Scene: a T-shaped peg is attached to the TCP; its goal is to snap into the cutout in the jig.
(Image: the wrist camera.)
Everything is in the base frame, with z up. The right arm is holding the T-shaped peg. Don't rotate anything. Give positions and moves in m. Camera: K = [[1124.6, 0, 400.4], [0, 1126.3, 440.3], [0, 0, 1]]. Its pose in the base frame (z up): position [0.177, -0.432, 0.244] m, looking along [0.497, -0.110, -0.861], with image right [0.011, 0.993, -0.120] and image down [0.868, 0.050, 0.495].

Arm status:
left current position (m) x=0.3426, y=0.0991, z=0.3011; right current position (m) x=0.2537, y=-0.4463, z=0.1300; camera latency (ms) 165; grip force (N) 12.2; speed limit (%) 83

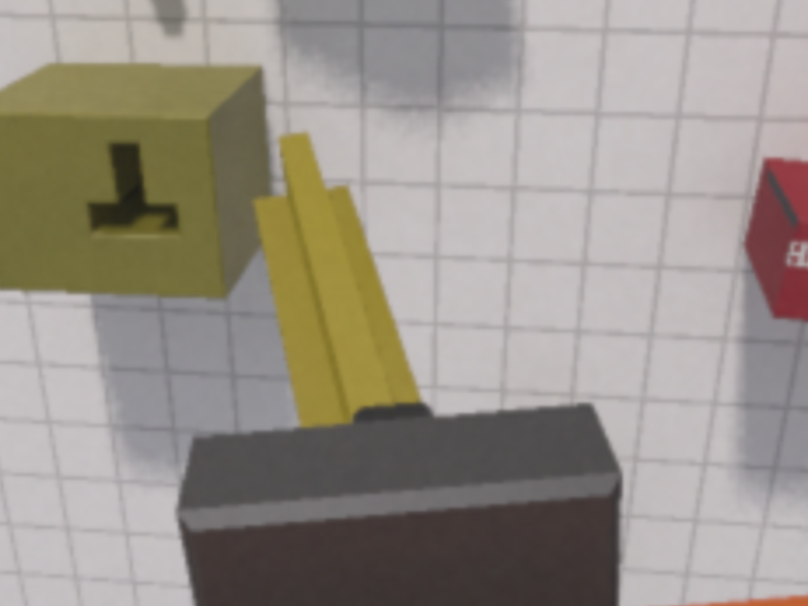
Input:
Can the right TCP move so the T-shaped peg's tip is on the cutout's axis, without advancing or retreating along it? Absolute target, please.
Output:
x=0.2590, y=-0.4800, z=0.1300
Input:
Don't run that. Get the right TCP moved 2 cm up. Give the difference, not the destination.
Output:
x=0.0000, y=0.0000, z=0.0200
